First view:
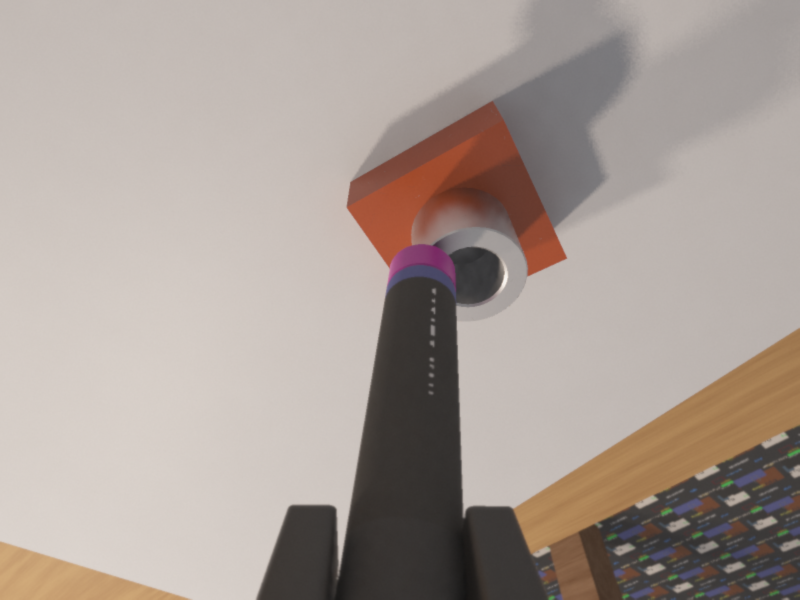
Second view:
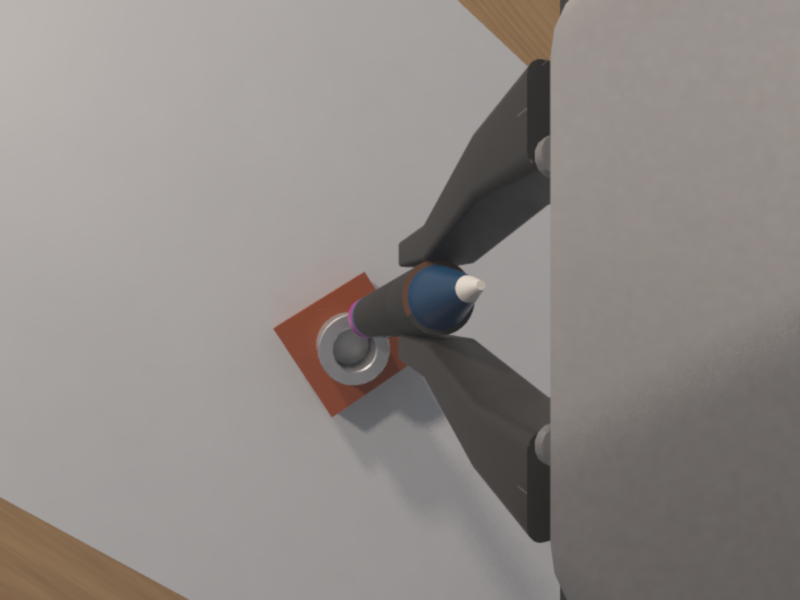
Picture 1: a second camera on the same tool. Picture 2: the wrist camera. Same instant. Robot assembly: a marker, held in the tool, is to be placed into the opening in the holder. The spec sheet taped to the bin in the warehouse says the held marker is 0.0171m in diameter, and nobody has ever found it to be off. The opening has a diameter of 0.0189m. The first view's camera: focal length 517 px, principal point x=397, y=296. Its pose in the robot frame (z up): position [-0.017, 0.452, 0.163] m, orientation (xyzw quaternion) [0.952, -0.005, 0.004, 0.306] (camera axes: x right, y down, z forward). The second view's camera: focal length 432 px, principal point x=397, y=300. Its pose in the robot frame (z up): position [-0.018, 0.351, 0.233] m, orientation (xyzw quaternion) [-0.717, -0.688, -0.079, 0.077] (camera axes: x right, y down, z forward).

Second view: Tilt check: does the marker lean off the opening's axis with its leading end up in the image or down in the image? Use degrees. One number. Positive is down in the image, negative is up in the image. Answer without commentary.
5

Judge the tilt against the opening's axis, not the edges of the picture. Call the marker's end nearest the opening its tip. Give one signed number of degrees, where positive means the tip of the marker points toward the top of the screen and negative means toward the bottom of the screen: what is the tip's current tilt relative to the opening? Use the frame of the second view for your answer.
-5

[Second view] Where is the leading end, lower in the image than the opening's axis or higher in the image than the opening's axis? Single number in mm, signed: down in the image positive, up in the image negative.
-14.0

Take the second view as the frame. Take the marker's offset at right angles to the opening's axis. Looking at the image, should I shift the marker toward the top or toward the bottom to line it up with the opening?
Shift it toward the bottom of the image.

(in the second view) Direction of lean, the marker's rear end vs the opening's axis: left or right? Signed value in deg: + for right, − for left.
1

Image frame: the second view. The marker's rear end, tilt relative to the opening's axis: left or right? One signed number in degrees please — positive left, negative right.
-1
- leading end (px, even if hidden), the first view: x=422, y=271
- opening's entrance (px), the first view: x=470, y=278
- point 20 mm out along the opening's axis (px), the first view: x=481, y=323
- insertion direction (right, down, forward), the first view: [-0.01, -0.58, 0.81]
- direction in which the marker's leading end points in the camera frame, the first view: [0.07, -0.56, 0.83]
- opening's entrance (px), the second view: x=354, y=349
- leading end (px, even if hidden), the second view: x=367, y=317
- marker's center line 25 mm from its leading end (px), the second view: x=379, y=314
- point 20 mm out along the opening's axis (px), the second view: x=361, y=355
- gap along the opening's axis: 4.6 mm
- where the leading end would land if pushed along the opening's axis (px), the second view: x=365, y=317
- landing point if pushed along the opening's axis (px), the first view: x=421, y=261
